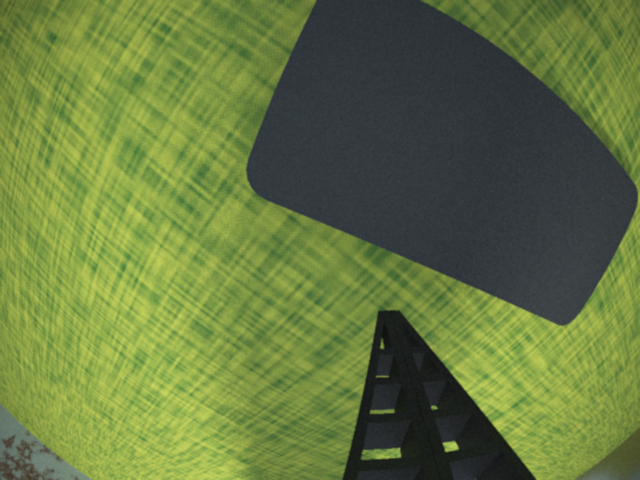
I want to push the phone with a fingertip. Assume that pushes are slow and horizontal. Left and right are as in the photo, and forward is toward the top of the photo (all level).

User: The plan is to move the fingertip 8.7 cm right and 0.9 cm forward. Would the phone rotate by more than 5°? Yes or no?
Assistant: Yes

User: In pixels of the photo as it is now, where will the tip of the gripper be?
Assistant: (567, 288)

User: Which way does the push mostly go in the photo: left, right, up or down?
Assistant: right

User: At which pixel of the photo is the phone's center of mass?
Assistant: (503, 181)

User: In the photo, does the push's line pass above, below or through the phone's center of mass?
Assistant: Below it
